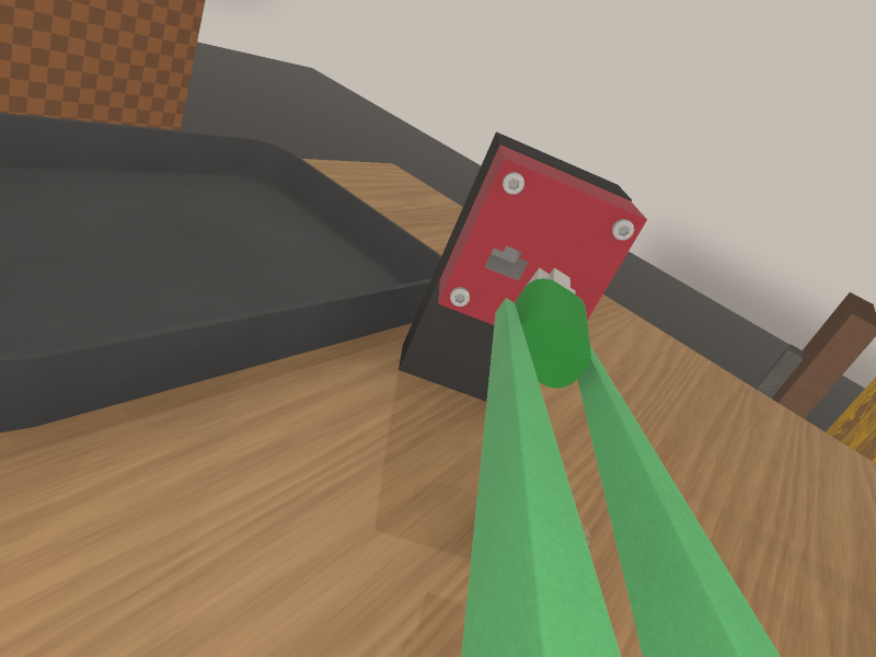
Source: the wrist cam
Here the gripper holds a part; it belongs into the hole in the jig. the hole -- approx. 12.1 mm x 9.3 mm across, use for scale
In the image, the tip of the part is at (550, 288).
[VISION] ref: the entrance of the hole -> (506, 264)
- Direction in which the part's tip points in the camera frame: [0.18, -0.41, 0.89]
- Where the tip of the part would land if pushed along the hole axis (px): (537, 249)
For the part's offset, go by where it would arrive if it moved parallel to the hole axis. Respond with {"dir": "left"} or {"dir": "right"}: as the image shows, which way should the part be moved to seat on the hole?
{"dir": "left"}
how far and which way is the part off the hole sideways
11 mm right
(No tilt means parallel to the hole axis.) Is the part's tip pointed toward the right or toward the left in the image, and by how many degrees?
Toward the right, 7°
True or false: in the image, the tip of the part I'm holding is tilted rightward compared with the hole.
True
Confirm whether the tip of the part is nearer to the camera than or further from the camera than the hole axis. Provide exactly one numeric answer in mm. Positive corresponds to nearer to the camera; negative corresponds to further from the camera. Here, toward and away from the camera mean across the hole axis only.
2
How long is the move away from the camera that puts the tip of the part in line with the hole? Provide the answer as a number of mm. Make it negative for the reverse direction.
2
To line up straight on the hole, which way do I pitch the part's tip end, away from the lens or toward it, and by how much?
Toward the lens, 5°
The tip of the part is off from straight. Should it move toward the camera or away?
toward
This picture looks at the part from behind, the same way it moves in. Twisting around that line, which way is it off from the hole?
Clockwise.
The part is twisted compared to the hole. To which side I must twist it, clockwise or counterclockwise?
Counterclockwise
